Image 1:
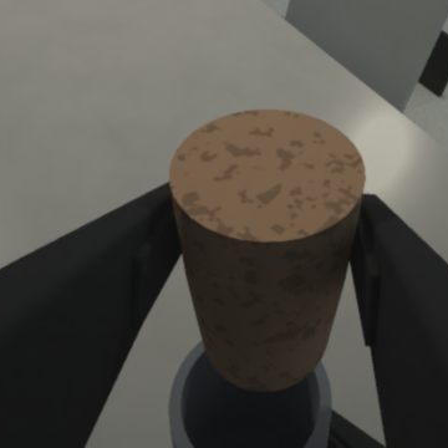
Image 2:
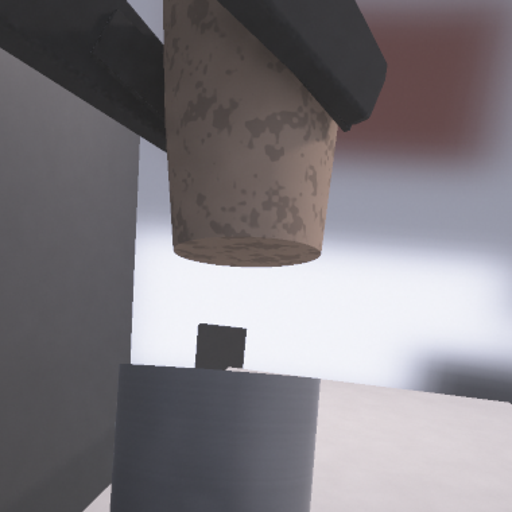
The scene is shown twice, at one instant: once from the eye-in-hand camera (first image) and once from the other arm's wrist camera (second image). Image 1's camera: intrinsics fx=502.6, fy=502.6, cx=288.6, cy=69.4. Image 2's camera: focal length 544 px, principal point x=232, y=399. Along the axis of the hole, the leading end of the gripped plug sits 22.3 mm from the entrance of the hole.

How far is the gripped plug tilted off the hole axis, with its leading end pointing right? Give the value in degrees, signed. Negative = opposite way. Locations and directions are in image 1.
1
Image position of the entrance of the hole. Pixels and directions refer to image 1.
x=251, y=394
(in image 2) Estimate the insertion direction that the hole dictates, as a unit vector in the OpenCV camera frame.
[-0.07, 1.00, 0.04]
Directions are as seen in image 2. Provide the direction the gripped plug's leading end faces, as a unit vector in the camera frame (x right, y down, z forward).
[-0.03, 1.00, 0.06]
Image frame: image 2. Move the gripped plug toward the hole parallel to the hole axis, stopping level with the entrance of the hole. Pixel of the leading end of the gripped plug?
x=238, y=372
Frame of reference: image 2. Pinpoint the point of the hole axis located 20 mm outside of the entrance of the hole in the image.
x=228, y=266
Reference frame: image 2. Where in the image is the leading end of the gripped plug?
x=246, y=254
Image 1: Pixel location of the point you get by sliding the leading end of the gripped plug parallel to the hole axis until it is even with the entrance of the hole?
x=264, y=386
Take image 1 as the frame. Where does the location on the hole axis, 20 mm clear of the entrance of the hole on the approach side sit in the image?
x=251, y=339
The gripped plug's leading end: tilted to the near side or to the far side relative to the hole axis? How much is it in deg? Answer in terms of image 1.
Far side, 3 deg
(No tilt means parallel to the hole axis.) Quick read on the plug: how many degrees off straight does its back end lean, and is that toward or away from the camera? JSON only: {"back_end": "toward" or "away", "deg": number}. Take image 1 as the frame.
{"back_end": "toward", "deg": 3}
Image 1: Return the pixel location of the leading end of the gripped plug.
x=265, y=325
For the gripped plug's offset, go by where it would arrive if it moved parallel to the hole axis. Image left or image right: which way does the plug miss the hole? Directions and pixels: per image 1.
Image right
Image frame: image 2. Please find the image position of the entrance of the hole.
x=220, y=371
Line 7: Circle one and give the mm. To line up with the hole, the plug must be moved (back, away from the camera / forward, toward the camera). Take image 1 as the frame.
Forward, toward the camera, 2 mm
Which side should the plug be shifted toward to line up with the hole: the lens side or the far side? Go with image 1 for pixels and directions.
the lens side
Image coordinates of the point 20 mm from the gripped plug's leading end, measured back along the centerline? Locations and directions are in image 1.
x=266, y=263
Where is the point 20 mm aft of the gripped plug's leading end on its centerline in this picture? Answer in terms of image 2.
x=250, y=144
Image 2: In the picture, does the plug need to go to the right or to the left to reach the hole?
It needs to go to the left.
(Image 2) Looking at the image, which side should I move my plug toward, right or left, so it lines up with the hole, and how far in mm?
Left, 3 mm
